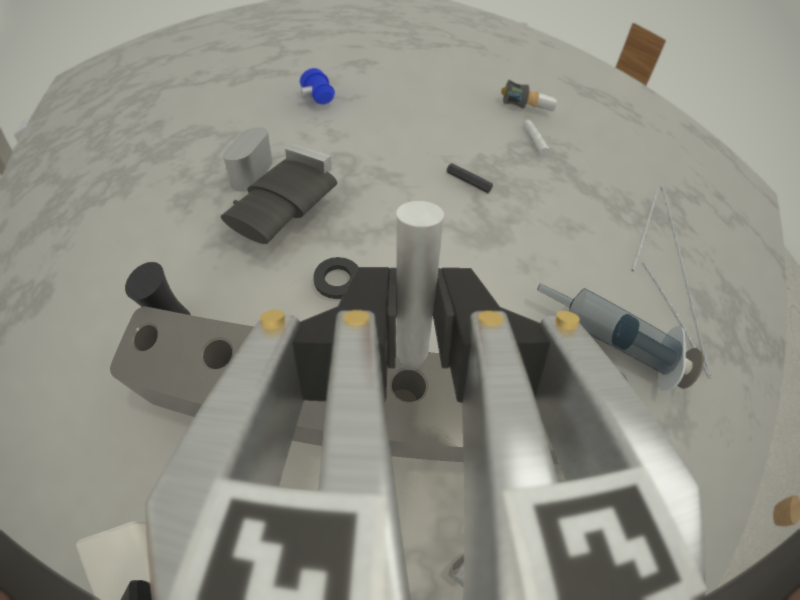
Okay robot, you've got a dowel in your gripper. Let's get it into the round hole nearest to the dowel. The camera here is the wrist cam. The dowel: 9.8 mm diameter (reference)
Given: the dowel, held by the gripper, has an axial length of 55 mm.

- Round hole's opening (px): x=409, y=384
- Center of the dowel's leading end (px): x=411, y=361
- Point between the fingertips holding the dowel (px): x=414, y=290
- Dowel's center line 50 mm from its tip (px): x=419, y=232
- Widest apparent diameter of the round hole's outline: 35 px
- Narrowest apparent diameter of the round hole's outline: 32 px
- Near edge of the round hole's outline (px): x=403, y=400
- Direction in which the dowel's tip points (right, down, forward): [0.00, 0.68, 0.73]
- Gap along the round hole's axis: 7.0 mm
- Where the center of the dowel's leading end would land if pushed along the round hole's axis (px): x=408, y=369
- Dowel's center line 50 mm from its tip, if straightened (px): x=443, y=258

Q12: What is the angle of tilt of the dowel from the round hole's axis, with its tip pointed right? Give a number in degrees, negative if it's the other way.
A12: 8

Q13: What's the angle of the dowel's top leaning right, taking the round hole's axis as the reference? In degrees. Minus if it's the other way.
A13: -8

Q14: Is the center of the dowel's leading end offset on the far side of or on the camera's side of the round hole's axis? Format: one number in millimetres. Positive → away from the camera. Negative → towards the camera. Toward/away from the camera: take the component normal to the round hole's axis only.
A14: 5.1

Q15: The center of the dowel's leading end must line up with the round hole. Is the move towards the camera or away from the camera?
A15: Towards

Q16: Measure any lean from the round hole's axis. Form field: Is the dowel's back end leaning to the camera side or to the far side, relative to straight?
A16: The back end leans 7° to the far side.
